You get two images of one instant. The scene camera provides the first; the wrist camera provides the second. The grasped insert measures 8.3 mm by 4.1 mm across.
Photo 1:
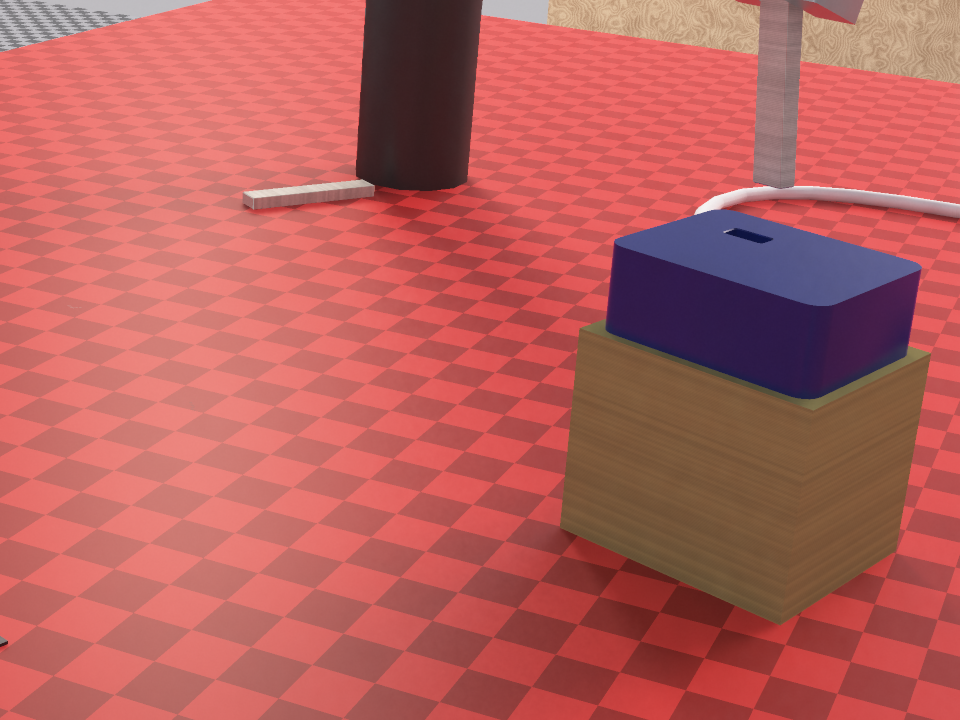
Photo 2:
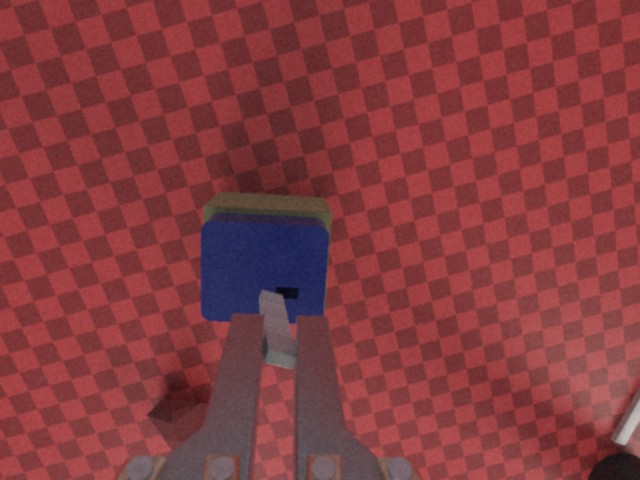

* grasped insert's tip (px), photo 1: [773, 184]
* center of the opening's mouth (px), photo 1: [748, 235]
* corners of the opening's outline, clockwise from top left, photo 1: [722, 232], [736, 227], [774, 238], [760, 243]
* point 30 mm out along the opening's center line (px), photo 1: [767, 95]
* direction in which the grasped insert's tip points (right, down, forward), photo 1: [0.01, 0.95, 0.31]
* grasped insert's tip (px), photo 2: [270, 296]
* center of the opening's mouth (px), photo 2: [286, 293]
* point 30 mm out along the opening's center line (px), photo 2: [286, 324]
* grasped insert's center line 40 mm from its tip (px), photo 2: [278, 347]
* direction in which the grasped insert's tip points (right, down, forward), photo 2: [-0.17, -0.24, 0.96]
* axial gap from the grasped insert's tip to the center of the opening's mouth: 13 mm
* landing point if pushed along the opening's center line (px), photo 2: [272, 285]
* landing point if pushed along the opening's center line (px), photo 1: [765, 245]

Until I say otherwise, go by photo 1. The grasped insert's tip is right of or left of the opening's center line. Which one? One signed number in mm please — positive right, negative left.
4

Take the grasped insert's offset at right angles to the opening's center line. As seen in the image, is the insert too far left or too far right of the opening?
Too far right

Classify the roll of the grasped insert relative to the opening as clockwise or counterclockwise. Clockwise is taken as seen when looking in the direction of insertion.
clockwise

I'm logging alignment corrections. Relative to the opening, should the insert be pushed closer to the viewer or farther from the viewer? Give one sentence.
It should be pushed farther from the viewer.

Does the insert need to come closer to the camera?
No.

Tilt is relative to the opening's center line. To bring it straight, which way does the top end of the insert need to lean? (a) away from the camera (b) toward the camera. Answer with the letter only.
b

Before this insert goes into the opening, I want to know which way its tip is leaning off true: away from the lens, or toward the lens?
Toward the lens

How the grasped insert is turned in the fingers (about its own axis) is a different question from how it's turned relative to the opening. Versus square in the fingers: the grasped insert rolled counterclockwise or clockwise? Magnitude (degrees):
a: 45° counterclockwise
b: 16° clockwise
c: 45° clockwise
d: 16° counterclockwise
b

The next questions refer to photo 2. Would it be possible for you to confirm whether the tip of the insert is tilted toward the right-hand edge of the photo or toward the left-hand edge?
It is tilted toward the left-hand edge.

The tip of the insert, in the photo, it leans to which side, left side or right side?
left
